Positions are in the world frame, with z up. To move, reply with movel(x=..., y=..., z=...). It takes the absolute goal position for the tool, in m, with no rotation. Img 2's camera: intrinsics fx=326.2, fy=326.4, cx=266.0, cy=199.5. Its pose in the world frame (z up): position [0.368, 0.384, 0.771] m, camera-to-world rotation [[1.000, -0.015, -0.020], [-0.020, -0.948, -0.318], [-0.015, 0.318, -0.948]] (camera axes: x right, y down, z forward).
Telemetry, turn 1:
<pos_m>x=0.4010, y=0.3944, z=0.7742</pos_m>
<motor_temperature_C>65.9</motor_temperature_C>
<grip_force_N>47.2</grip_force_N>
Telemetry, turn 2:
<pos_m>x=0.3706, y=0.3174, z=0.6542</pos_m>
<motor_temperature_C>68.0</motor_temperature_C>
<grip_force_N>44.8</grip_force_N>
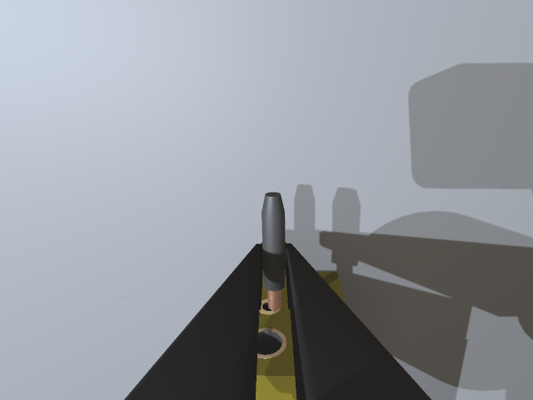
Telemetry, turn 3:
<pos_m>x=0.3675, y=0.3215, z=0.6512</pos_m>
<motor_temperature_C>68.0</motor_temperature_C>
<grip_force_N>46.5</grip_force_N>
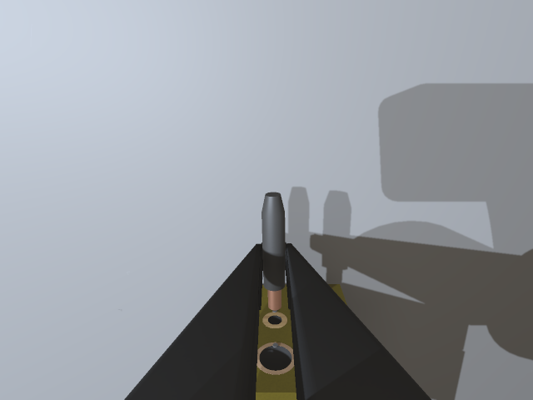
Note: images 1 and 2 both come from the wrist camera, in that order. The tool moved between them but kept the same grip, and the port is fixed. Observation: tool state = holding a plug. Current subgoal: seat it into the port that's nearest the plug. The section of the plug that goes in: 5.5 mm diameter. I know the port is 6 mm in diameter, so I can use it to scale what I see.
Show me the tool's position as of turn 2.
x=0.3706, y=0.3174, z=0.6542

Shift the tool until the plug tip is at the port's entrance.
movel(x=0.3675, y=0.3155, z=0.6513)

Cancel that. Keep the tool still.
movel(x=0.3675, y=0.3215, z=0.6512)

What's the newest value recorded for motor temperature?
68.0 C
